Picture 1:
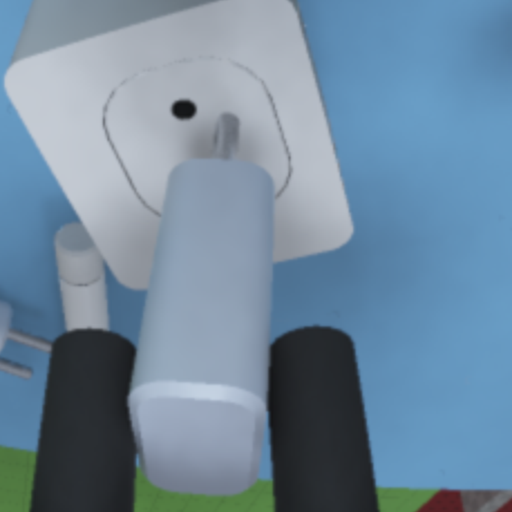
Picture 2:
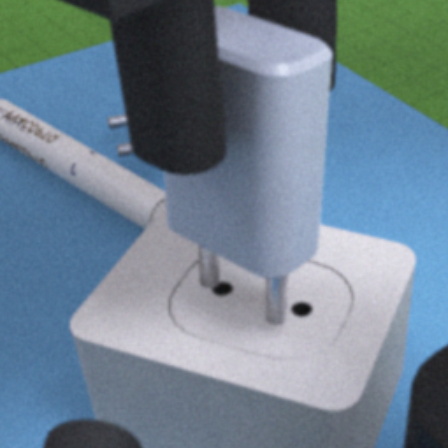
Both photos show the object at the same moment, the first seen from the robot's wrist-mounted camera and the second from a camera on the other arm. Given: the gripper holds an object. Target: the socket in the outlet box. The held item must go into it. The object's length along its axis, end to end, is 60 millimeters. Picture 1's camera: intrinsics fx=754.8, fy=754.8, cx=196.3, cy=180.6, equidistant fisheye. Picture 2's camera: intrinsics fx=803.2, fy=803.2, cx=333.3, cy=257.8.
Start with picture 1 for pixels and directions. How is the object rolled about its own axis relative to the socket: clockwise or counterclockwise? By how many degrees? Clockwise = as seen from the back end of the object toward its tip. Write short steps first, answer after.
Across its tip, its midline runs from (216, 160) to (238, 161)
Matched to the socket, that would run from (216, 162) to (237, 158)
So it's rolled about 17° clockwise
Answer: 17° clockwise
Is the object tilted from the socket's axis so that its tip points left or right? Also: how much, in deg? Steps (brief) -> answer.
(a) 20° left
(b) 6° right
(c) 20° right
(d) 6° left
Tip at (227, 160)
50 mm back along its center line: (203, 391)
If it were straight, that would be at (237, 389)
The difference has a component of 34.3 px left
At about 7.03 px/mm, that's 34.3 / 7.03 = 4.9 mm
Its back end leans asin(4.9 / 50) = 6° that way, so its tip points right
Answer: b
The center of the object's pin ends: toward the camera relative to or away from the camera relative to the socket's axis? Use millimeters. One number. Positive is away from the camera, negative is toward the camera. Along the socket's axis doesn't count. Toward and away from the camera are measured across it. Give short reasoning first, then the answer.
Picture 1: tip at (227, 160), socket at (199, 148)
Picture 2: tip at (241, 301), socket at (261, 298)
Let g be the gap along the axis, d the offset away from picture 1's camera, and s the offset to the right in picture 1
s ≈ 5.1 mm
In picture 1 it looks 2.4 mm out along the axis: 0.64 g + 0.77 d - 0.02 s = 2.4
In picture 2 it looks -4.3 mm across the axis (right is positive): -0.76 d - 0.65 s = -4.3
Solving: g = 2.4 mm, d = 1.3 mm
Answer: 1.3
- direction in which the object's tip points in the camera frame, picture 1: [0.09, -0.68, 0.73]
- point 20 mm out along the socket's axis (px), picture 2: (257, 228)
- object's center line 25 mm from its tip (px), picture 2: (242, 203)
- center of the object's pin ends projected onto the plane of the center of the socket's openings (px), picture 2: (242, 309)
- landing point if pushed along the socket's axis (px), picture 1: (226, 152)
